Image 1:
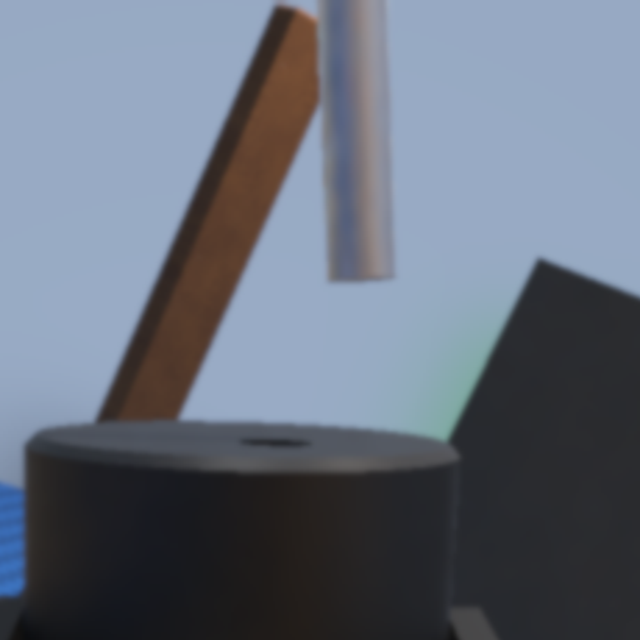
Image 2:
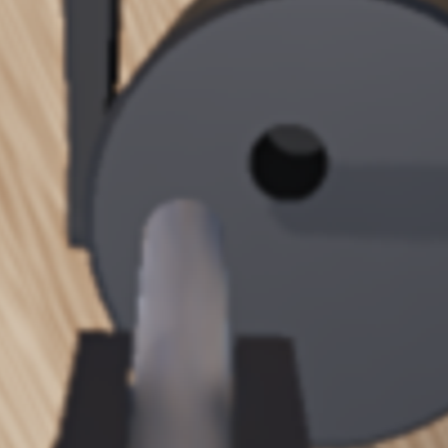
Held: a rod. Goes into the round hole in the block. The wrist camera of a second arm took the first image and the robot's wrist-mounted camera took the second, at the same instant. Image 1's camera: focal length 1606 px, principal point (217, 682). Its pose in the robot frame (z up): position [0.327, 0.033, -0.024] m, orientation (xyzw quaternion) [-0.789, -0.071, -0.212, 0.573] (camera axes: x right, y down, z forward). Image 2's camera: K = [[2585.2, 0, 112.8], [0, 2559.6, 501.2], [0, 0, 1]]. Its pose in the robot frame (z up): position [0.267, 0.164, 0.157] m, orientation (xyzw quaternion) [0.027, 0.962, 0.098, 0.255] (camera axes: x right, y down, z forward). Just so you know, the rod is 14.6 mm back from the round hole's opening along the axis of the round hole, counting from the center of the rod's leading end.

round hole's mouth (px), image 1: (275, 442)
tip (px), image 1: (361, 279)
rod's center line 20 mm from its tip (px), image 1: (353, 48)
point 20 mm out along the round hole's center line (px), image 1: (283, 213)
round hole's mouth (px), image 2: (288, 163)
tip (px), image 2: (184, 237)
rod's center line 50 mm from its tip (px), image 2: (180, 434)
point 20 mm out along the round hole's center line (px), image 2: (277, 204)
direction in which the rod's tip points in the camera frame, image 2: [0.03, -0.34, 0.94]
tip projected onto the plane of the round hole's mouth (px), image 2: (198, 205)
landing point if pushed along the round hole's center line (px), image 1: (354, 441)
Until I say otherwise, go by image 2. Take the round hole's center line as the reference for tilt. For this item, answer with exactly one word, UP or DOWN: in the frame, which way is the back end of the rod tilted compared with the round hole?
DOWN
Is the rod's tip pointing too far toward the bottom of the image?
No
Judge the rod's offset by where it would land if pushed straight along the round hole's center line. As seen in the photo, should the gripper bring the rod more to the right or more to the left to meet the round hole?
It should bring it more to the right.
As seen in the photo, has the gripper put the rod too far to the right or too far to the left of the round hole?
It has put it too far to the left.
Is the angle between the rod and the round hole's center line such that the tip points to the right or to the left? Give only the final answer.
left
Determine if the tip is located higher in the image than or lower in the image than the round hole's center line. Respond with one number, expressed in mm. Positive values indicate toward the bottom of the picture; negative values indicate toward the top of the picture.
3.8
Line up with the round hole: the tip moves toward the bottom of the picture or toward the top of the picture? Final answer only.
up
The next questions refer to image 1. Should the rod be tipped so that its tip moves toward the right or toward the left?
Its tip should move toward the left.
